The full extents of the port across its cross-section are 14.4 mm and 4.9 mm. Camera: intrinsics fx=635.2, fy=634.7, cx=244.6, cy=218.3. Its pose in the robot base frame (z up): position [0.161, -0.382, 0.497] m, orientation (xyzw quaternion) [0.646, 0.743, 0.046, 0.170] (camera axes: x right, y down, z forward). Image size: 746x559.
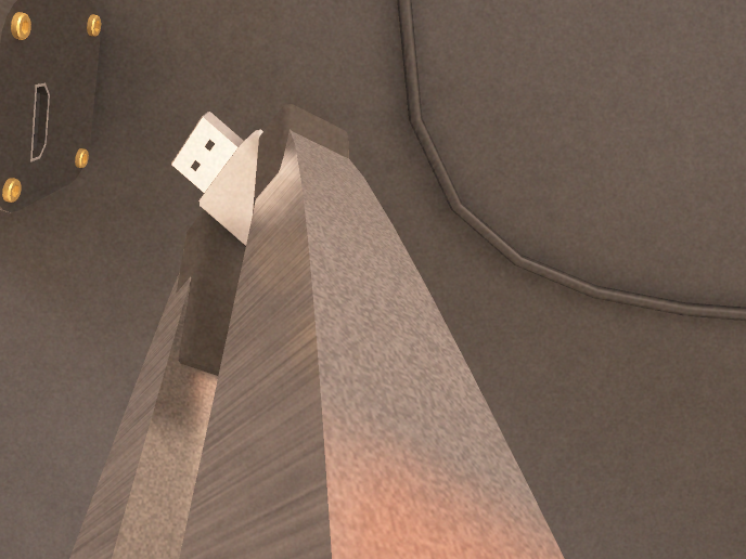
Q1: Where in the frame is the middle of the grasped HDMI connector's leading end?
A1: [191, 136]
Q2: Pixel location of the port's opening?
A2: [40, 121]
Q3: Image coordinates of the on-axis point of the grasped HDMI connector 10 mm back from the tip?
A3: [230, 170]
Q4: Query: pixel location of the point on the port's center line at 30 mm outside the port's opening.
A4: [183, 153]
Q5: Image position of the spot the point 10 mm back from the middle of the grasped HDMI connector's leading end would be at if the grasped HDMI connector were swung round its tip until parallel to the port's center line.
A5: [241, 146]
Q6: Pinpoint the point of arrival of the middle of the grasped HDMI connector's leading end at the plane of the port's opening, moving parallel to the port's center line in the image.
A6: [42, 103]
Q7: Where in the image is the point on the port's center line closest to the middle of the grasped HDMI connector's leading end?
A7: [188, 154]
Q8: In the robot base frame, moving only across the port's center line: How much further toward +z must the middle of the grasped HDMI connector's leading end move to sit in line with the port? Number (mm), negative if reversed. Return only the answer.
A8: +0.1
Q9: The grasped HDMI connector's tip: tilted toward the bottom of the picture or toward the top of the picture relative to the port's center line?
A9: Up
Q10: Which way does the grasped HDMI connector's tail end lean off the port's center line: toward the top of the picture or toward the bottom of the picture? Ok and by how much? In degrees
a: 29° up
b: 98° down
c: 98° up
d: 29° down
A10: d
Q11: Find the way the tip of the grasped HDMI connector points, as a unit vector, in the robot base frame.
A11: [-0.54, -0.84, -0.05]
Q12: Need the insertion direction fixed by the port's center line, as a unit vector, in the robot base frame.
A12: [-0.07, -1.00, 0.00]
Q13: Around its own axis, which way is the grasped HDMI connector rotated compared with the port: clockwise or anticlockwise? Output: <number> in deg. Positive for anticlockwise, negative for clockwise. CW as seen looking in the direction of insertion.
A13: +21
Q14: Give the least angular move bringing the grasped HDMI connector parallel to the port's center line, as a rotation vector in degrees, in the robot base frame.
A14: [-3, 0, 29]
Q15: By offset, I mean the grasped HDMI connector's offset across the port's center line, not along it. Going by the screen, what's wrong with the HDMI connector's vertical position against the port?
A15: It's high
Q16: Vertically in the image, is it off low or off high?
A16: High
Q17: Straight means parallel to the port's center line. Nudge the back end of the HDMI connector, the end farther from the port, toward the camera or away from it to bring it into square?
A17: Toward the camera
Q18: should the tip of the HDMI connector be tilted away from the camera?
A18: yes
